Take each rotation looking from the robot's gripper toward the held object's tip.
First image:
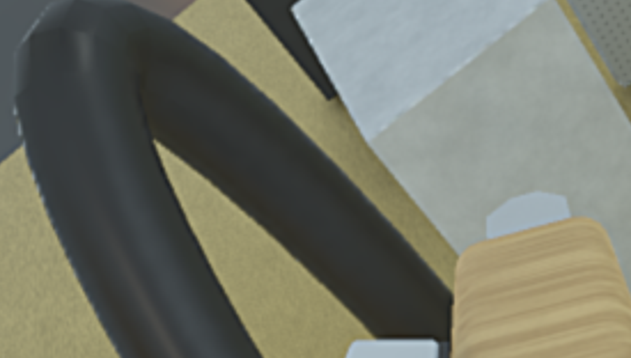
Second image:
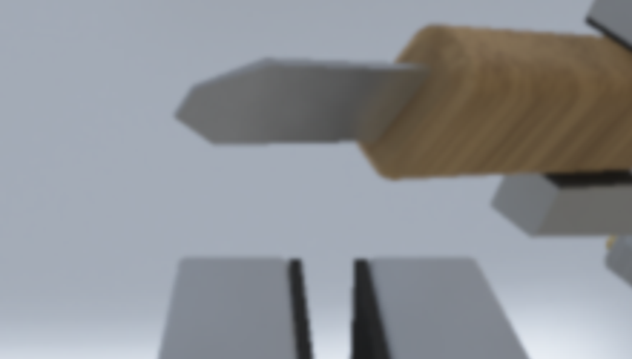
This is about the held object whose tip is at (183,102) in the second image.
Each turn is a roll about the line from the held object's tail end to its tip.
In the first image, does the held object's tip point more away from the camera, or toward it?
Away
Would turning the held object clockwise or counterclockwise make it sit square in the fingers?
Clockwise
